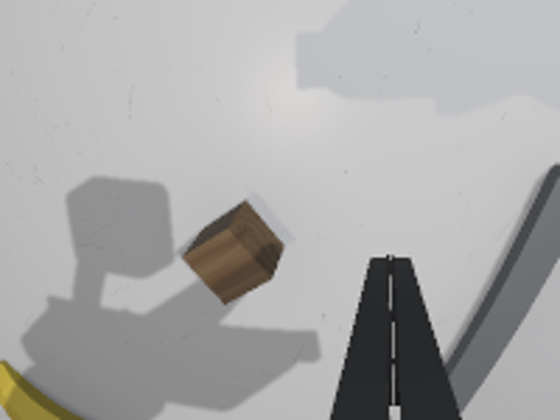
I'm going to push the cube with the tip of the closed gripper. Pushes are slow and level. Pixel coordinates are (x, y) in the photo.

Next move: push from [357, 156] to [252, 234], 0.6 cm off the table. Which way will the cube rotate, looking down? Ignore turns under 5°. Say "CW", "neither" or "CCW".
neither
